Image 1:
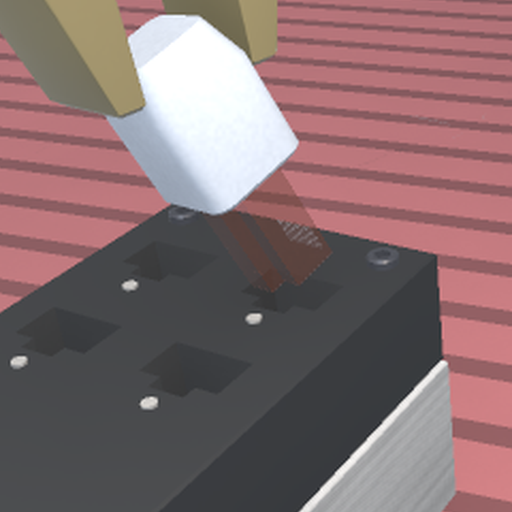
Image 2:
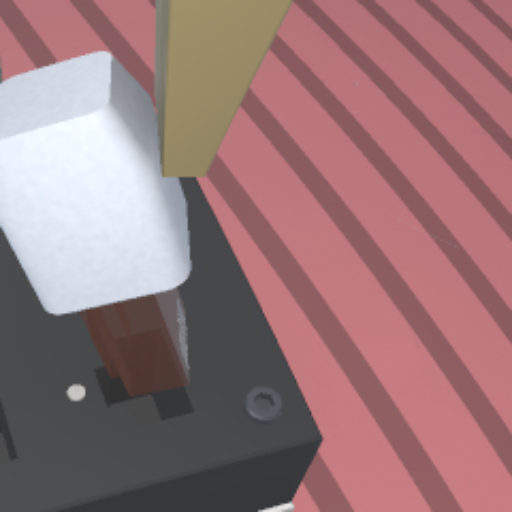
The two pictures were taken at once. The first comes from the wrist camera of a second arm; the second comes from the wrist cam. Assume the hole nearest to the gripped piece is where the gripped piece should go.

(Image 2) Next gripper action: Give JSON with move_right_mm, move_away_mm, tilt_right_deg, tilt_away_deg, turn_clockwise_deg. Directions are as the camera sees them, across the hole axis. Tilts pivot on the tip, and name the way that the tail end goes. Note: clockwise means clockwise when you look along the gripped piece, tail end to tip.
{"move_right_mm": -0.9, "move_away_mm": -1.0, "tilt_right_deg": 21, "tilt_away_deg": -8, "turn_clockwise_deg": -17}
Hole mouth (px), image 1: [292, 289]
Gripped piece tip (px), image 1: [291, 262]
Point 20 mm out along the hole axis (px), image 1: [272, 150]
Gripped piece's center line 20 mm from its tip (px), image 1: [212, 142]
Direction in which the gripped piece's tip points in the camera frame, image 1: [0.41, 0.70, 0.59]
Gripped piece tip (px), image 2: [159, 353]
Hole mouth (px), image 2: [148, 376]
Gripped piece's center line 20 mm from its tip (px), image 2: [102, 216]
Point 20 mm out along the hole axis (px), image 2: [161, 263]
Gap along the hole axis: 3.3 mm
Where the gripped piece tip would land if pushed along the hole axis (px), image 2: [156, 369]
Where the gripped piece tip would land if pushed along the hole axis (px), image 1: [294, 284]

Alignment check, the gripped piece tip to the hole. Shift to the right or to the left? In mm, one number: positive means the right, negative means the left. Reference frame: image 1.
-0.4

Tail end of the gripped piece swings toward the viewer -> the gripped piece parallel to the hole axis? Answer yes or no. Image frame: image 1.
No

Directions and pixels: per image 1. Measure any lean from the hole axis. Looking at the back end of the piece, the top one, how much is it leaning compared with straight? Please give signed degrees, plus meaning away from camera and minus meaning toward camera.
-3°
